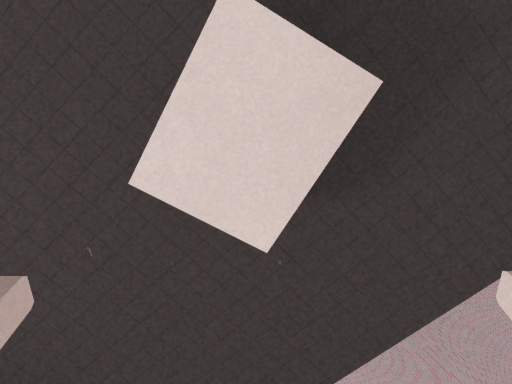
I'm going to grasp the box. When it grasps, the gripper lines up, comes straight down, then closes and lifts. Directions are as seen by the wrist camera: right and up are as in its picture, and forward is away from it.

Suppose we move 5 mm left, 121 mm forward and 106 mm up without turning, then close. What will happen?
It slips out as the fingers close.
